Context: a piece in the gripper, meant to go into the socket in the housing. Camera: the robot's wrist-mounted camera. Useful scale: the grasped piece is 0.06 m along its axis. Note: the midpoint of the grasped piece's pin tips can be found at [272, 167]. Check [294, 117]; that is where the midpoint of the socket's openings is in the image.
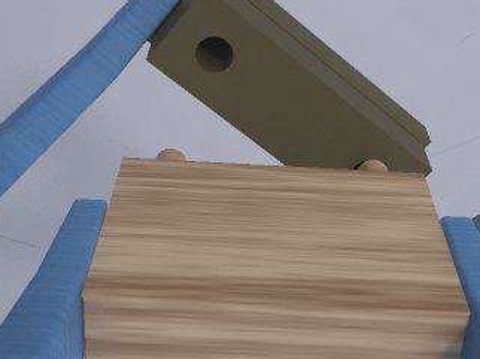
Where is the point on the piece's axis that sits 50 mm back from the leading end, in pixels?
[274, 303]
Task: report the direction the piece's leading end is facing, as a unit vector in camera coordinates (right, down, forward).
[-0.02, -0.48, 0.88]
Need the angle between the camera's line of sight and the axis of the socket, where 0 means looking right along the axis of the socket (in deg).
24°
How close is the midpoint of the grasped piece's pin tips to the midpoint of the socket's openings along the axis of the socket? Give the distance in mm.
1.5 mm
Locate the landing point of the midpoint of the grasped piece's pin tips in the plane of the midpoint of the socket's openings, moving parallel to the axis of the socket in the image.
[272, 164]
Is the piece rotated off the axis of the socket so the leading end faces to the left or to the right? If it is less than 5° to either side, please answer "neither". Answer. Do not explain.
neither
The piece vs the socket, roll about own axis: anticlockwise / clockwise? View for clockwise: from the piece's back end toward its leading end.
anticlockwise
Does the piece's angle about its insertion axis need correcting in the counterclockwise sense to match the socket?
No.
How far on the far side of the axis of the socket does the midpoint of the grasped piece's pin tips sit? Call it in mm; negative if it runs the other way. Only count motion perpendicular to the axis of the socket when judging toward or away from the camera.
10.7
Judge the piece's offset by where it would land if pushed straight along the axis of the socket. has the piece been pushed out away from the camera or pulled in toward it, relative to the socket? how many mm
pushed out away from the camera, 10.7 mm
